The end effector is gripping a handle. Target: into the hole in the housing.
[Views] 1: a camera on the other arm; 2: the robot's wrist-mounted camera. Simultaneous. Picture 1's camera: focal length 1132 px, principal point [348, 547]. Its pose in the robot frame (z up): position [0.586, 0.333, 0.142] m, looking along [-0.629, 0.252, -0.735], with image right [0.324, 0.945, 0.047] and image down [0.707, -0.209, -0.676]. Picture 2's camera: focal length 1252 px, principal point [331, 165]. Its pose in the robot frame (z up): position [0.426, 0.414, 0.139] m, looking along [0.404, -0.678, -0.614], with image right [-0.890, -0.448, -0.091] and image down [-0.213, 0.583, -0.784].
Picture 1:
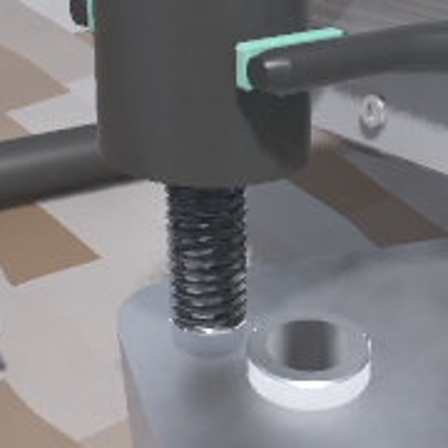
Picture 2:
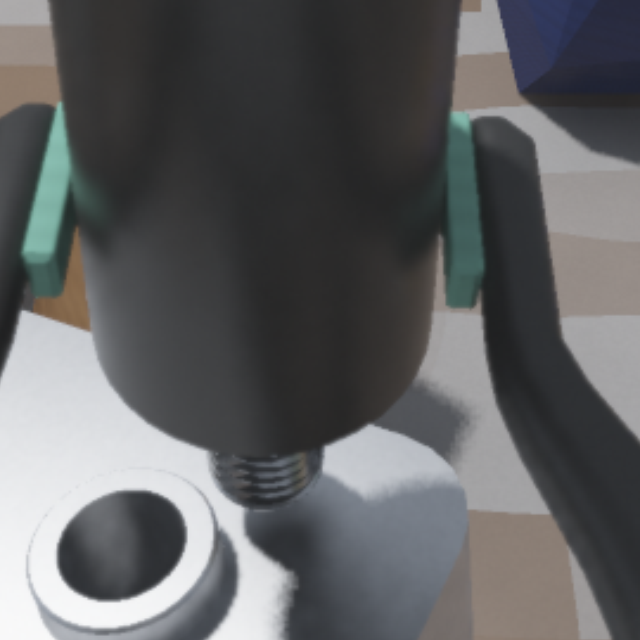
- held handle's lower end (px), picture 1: [208, 318]
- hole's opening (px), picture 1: [309, 344]
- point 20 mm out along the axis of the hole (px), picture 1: [313, 203]
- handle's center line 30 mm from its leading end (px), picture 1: [204, 72]
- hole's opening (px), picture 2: [121, 543]
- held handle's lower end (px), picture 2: [265, 461]
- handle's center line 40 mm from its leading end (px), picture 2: [259, 123]
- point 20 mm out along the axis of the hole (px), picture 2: [67, 376]
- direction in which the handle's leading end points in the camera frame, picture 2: [-0.03, 0.69, 0.72]
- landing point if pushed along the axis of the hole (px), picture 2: [267, 468]
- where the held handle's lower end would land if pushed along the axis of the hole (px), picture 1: [208, 324]
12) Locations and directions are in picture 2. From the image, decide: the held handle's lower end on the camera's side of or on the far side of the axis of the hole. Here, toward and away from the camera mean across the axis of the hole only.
far side
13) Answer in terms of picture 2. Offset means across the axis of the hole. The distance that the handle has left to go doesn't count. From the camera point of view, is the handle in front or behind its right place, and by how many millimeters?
Behind, 3.2 mm
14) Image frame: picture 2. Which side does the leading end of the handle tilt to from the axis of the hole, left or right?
left
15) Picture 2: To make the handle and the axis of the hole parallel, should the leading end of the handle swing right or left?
right
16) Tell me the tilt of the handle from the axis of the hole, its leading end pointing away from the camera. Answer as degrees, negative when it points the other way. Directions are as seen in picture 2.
10
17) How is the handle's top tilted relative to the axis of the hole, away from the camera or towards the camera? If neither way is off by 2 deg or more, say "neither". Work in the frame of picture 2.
towards
